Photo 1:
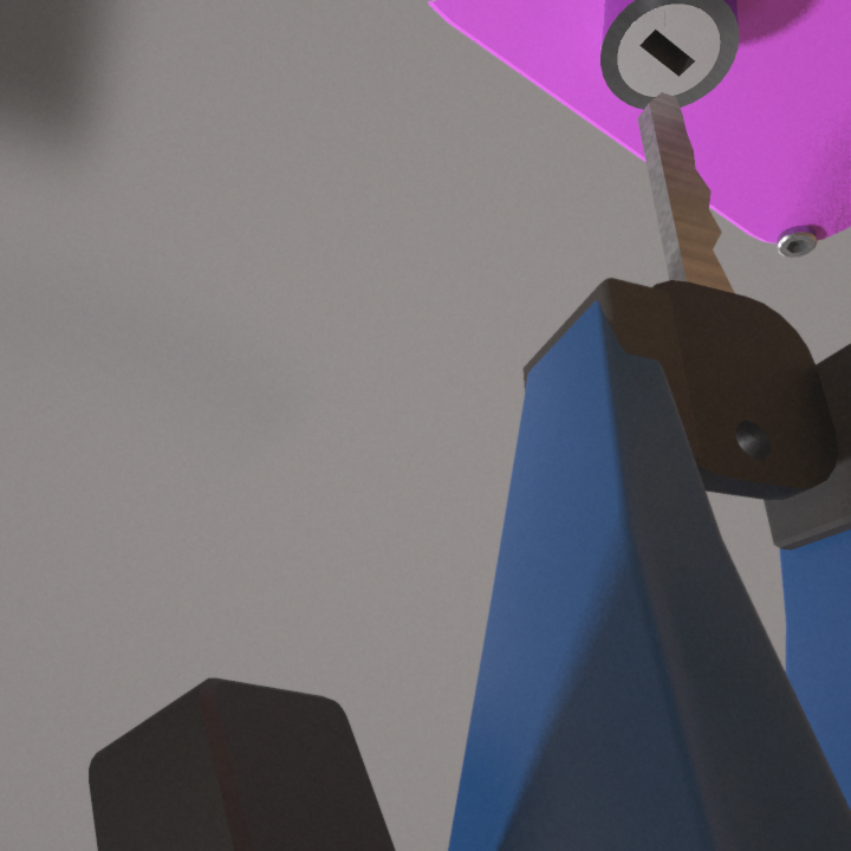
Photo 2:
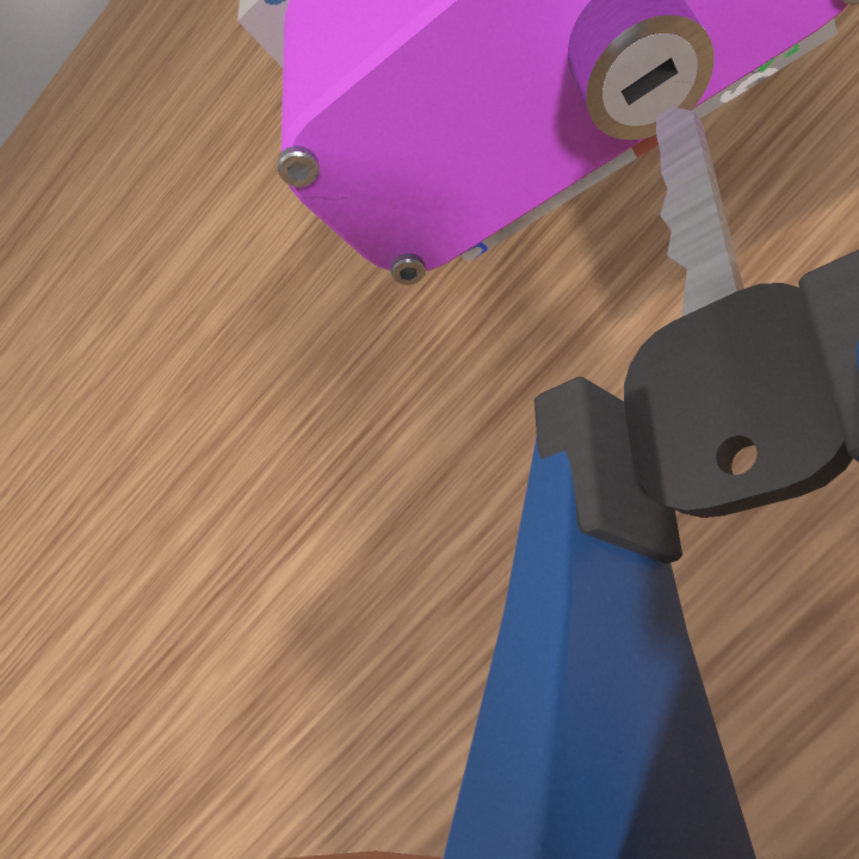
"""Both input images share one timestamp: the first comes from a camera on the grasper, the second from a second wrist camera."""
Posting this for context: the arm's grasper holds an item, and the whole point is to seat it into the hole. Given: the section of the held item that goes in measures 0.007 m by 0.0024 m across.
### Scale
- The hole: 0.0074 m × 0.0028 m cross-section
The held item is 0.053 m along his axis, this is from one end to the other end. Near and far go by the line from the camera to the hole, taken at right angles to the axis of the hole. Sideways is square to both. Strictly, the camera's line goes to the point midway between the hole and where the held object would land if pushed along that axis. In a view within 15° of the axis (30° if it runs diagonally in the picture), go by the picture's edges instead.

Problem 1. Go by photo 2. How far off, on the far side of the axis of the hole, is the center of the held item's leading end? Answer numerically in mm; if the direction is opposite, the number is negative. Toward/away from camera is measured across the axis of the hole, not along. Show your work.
Photo 2: tip at [668, 117], hole at [649, 82]
Photo 1: tip at [663, 102], hole at [667, 53]
Let g be the gap along the axis, d the offset away from photo 2's camera, and s the offset to the right in photo 2
s ≈ 0.0 mm
In photo 2 it looks 5.0 mm out along the axis: 0.59 g + 0.81 d = 5.0
In photo 1 it looks 5.5 mm out along the axis: 0.54 g - 0.6 d - 0.59 s = 5.5
Solving: g = 9.4 mm, d = -0.7 mm
So: -0.7
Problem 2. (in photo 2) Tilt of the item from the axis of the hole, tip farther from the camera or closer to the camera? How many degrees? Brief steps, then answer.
If it were straight, the item would be seen about 39° from end-on
It's seen about 42° from end-on
Its tail end leans 42 - 39 = 3° farther from the camera, so its tip points closer to the camera
So: 3° closer
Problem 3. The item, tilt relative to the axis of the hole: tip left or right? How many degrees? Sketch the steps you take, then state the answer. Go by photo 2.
Tip at [668, 117]
50 mm back along its center line: [746, 472]
If it were straight, that would be at [837, 432]
The difference has a component of 100.9 px left
At about 11.74 px/mm, that's 100.9 / 11.74 = 8.6 mm
Its tail end leans asin(8.6 / 50) = 10° that way, so its tip points right
So: 10° right
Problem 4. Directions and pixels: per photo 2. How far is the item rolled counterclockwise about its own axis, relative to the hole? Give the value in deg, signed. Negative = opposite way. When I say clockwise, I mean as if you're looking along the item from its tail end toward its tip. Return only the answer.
11
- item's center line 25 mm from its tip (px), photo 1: [697, 255]
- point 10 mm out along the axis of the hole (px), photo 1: [666, 100]
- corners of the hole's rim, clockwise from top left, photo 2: [620, 90], [671, 56], [678, 72], [628, 105]
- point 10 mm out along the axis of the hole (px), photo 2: [671, 122]
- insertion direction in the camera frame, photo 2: [-0.11, -0.82, 0.57]
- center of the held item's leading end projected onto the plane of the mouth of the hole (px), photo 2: [647, 78]
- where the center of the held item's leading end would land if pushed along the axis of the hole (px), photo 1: [663, 57]
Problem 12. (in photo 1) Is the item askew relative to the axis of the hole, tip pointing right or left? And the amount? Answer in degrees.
9° left
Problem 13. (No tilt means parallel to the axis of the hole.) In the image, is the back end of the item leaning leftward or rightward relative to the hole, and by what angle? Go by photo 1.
Rightward, 9°
